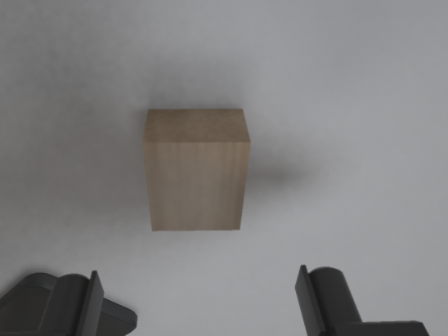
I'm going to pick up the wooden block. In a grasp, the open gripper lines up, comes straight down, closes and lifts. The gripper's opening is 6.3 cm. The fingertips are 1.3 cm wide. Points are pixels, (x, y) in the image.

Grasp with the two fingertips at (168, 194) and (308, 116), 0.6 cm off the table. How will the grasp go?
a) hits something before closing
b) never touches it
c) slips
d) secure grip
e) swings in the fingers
a
